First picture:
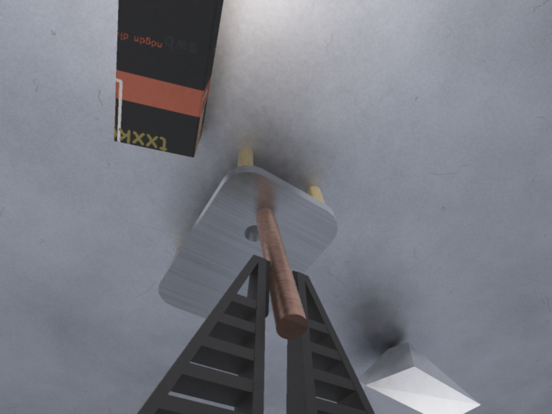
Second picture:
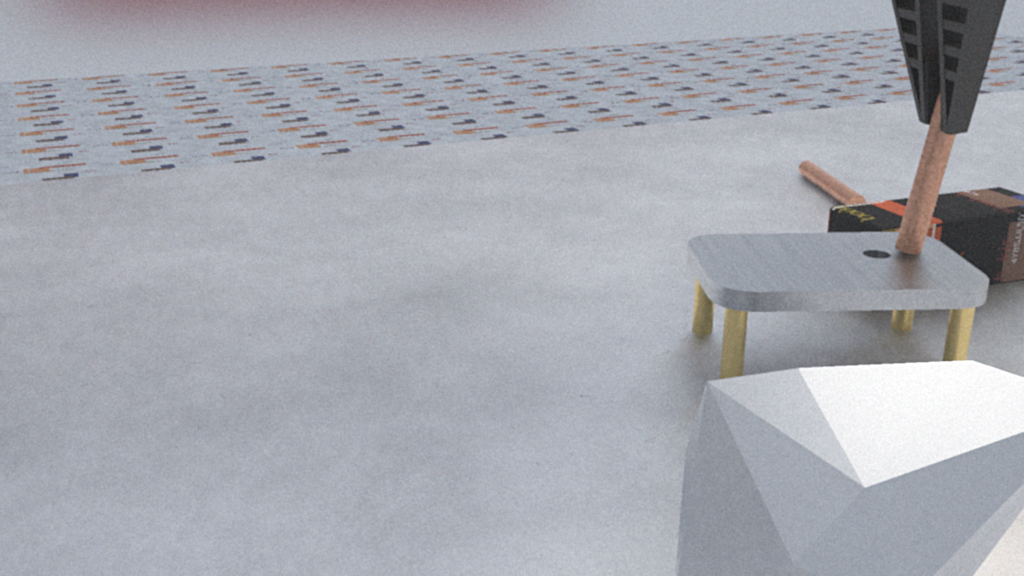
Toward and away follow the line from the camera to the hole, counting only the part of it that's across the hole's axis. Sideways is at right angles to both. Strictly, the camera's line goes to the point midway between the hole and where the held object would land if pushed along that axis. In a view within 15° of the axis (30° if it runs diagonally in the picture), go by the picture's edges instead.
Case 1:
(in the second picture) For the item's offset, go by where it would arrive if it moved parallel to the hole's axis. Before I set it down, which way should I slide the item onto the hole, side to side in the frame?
Left
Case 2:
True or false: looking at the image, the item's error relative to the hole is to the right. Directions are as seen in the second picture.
True
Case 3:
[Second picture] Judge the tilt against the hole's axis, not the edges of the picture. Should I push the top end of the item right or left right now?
Left
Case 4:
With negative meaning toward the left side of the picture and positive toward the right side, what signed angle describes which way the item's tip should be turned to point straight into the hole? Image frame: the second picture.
+8°
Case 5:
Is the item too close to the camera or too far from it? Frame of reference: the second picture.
Too far
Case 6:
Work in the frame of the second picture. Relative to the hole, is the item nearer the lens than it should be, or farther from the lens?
Farther
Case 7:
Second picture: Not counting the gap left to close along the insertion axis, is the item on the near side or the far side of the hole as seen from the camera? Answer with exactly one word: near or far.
far
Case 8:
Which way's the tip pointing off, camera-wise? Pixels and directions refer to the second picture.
Toward the camera.
